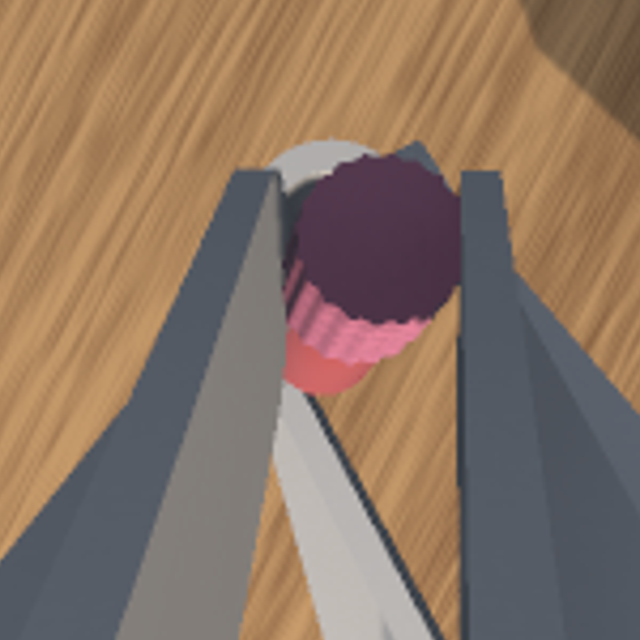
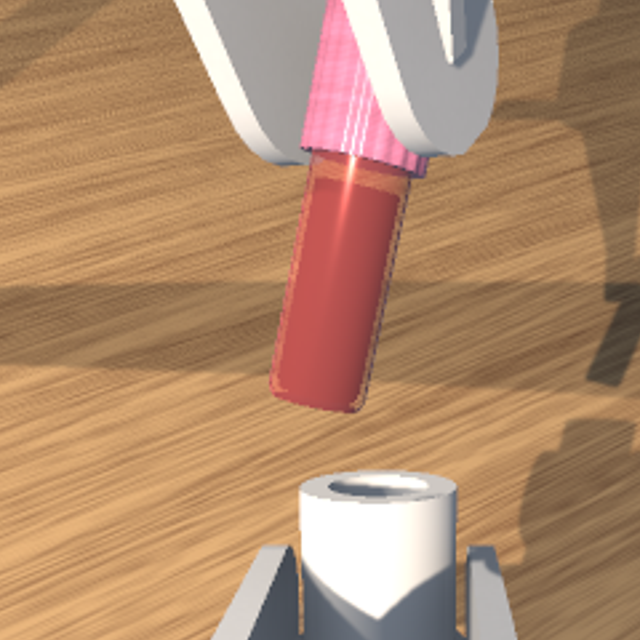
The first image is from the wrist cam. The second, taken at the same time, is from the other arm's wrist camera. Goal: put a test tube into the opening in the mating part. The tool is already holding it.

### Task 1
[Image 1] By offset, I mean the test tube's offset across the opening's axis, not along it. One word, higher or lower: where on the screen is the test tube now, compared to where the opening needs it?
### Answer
lower
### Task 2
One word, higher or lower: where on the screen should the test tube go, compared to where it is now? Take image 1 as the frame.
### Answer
higher
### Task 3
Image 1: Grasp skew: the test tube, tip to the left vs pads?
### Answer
Yes
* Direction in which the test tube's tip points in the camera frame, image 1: [-0.17, 0.34, 0.92]
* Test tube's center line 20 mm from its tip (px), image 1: [349, 296]
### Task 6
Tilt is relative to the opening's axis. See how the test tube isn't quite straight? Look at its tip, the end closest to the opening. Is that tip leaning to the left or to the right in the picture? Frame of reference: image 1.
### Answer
Left
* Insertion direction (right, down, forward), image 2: [0.00, 0.98, 0.20]
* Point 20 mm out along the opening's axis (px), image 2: [376, 311]
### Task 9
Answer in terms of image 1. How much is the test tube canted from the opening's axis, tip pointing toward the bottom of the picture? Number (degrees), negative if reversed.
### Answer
6.4
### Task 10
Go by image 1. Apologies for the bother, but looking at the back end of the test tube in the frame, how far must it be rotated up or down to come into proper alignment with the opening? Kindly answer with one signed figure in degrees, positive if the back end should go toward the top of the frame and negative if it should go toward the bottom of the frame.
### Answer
-6.4°
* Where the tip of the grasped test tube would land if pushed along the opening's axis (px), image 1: [329, 351]
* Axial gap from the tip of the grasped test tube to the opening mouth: 11.2 mm
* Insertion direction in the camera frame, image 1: [0.01, 0.24, 0.97]
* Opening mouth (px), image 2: [378, 485]
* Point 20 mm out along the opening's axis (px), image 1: [314, 193]
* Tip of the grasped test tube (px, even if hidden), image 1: [321, 343]
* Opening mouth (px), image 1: [329, 227]
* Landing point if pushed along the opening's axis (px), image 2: [317, 508]
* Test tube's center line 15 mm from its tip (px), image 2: [344, 255]
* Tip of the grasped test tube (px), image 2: [315, 402]
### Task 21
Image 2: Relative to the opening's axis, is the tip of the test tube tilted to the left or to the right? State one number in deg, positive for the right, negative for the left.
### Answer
-12.4
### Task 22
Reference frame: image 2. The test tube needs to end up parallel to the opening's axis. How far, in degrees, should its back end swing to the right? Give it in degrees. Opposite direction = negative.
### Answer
-12.4
